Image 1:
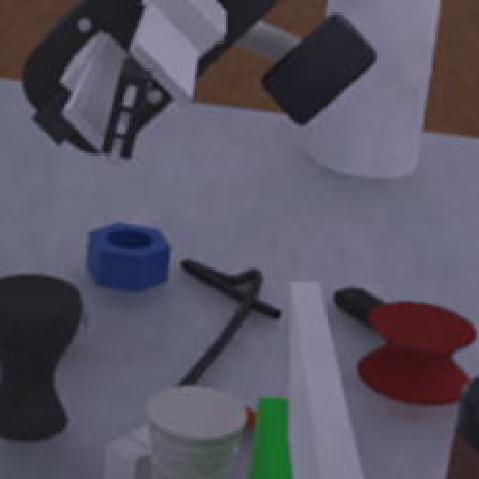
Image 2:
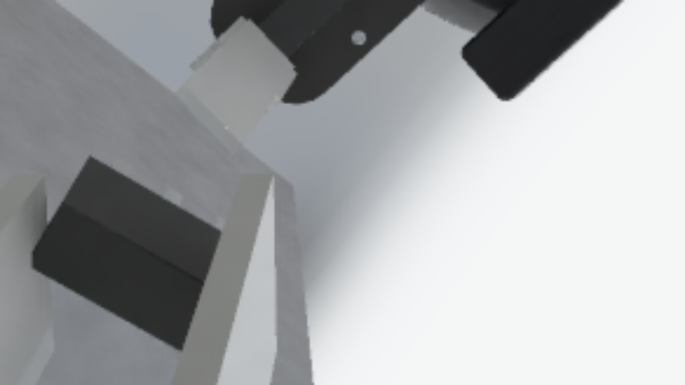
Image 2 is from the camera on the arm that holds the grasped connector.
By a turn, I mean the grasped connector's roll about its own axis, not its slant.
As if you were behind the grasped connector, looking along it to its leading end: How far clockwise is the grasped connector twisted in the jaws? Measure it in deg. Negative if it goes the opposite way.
31.9
